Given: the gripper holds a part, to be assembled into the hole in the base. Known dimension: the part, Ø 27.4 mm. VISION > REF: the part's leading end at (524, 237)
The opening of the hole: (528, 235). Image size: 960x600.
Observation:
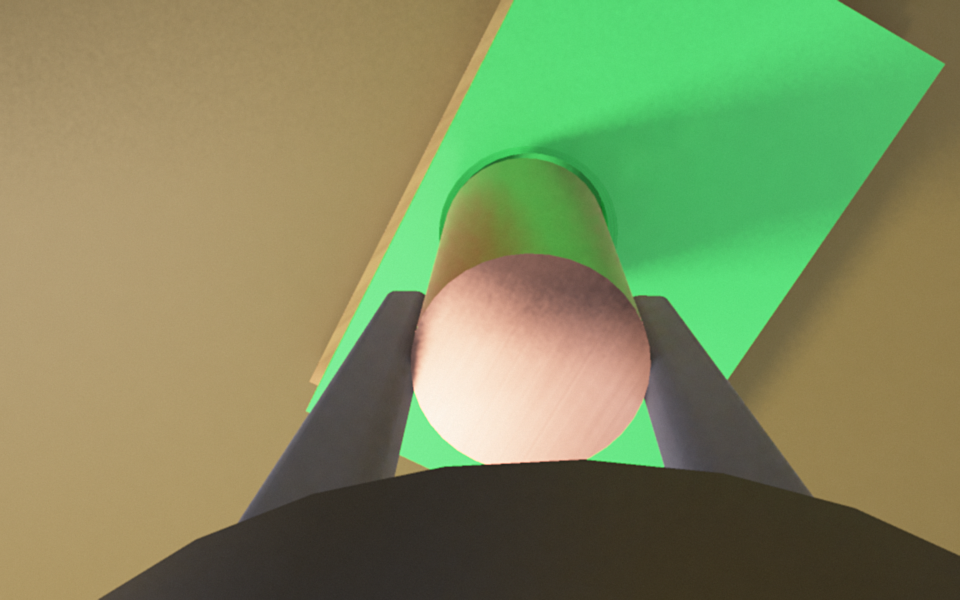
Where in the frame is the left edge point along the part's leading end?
(444, 241)
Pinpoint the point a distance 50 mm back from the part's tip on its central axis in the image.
(529, 356)
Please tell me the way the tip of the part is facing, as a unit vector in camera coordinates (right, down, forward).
[0.03, -0.34, 0.94]
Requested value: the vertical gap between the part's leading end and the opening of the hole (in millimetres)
9 mm
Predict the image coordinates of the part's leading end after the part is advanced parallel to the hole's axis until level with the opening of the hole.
(523, 223)
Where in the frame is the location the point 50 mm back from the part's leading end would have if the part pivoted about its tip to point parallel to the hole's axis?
(529, 356)
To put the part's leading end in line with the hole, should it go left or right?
Right
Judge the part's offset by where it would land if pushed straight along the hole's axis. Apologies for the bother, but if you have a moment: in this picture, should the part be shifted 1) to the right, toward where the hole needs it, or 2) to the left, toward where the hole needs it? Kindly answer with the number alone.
1
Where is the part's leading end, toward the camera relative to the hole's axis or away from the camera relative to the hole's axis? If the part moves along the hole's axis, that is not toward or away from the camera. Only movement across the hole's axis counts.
Toward
